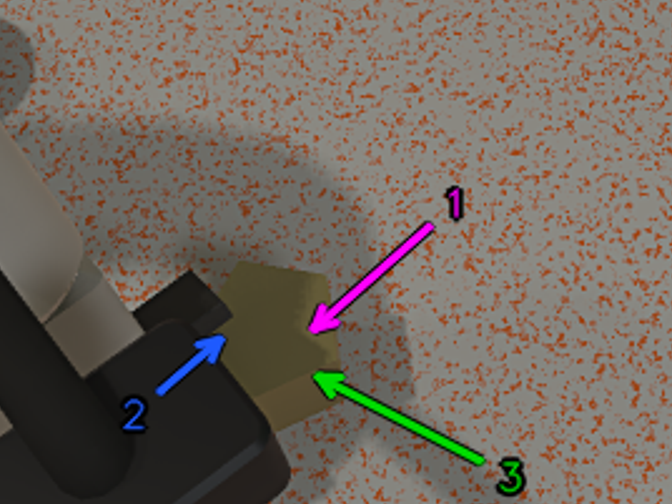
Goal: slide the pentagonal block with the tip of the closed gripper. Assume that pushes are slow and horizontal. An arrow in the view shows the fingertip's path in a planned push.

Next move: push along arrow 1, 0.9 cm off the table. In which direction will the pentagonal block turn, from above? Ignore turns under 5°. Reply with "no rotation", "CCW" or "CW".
no rotation
